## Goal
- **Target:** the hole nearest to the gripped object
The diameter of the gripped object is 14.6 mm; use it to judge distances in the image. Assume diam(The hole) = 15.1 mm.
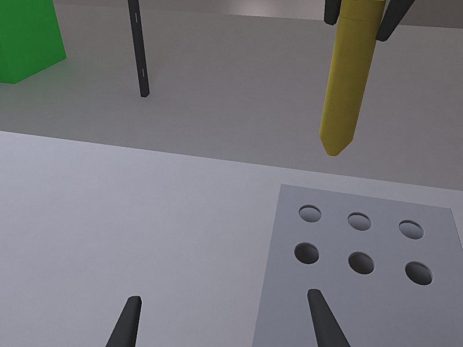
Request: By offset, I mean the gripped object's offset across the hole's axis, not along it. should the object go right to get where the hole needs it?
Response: no
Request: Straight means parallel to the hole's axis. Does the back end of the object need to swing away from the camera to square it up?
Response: No
